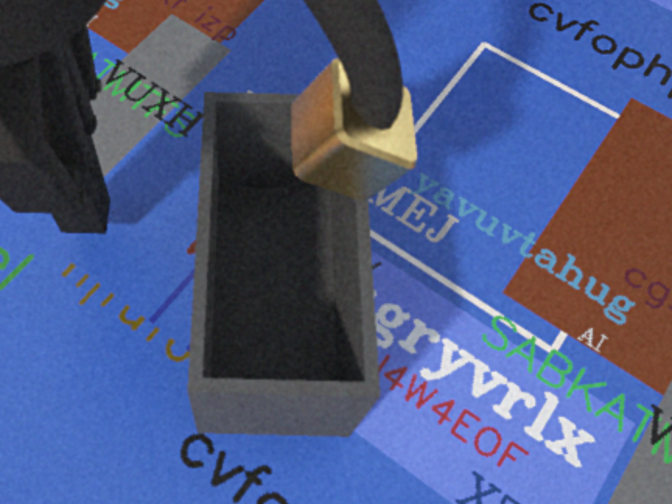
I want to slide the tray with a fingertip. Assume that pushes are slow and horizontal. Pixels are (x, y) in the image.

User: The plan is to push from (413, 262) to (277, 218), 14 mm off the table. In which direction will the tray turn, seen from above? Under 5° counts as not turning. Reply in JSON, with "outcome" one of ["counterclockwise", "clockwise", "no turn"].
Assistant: {"outcome": "counterclockwise"}
